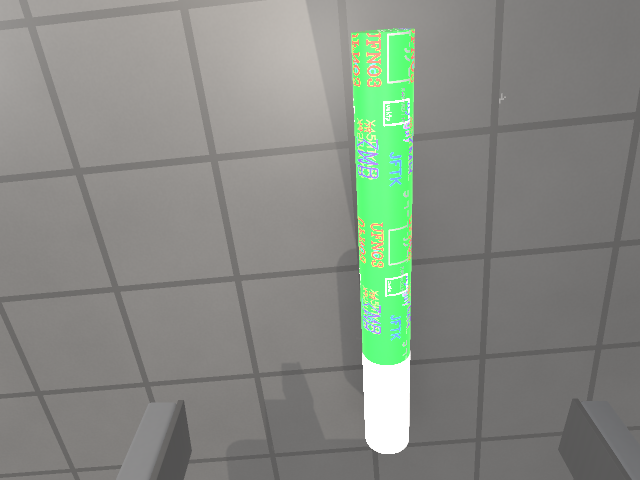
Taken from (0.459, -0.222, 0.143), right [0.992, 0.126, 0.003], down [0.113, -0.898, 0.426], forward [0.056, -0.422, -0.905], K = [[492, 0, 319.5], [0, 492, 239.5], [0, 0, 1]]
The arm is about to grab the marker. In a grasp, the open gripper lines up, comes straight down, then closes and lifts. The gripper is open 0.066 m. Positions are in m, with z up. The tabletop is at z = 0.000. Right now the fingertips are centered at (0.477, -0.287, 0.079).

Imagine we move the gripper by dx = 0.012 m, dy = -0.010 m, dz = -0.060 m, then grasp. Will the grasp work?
No.
